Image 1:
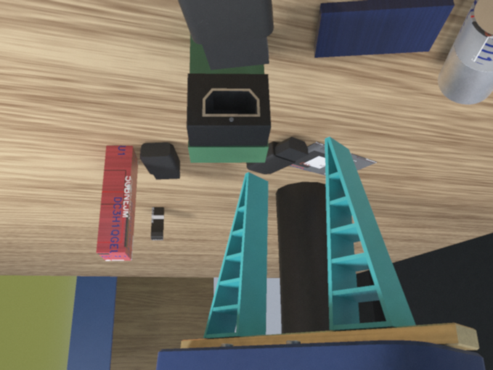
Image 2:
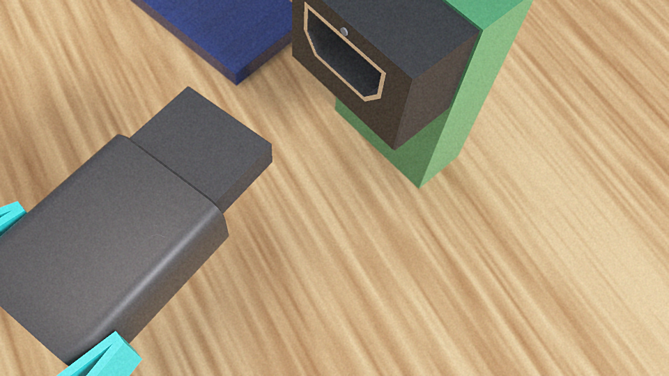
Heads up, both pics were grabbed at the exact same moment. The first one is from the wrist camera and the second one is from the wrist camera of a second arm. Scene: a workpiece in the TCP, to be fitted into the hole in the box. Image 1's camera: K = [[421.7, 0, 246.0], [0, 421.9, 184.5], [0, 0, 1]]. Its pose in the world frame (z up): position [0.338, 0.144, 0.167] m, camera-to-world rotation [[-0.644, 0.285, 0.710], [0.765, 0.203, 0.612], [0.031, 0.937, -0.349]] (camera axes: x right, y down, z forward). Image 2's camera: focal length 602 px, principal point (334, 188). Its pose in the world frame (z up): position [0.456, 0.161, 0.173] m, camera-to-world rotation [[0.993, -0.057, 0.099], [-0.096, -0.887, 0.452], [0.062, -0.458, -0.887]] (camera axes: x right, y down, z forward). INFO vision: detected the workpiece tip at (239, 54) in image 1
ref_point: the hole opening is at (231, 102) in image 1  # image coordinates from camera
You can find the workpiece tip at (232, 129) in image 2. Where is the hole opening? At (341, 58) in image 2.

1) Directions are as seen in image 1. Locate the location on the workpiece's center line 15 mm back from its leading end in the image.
(233, 29)

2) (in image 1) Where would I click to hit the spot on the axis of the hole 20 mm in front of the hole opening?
(232, 77)

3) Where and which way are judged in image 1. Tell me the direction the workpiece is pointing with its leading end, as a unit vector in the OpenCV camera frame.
[0.13, 0.34, 0.93]

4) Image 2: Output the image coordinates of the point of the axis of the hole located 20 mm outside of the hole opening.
(275, 103)

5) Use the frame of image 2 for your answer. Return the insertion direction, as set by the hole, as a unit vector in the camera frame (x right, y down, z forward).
[0.74, -0.58, 0.35]

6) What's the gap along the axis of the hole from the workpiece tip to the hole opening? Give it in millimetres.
30 mm

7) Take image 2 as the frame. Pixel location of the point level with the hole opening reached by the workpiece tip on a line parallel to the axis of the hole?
(332, 60)

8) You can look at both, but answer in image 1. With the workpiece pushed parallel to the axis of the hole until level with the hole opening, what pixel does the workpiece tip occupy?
(237, 95)

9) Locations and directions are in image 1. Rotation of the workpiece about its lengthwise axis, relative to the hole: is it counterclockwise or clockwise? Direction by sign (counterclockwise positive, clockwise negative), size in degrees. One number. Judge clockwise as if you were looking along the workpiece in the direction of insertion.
0

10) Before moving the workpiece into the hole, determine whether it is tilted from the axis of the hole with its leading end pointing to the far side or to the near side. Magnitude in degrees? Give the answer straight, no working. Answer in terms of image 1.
1 deg to the far side

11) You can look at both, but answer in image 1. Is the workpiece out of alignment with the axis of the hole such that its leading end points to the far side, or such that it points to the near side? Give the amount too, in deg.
1 deg to the far side

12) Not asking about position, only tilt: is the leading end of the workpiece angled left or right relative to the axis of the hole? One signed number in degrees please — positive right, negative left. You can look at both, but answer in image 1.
11

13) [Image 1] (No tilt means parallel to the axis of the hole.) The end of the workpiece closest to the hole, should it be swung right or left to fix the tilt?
It should be swung left.

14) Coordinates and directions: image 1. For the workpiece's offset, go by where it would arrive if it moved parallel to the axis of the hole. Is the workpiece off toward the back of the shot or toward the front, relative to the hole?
Toward the back
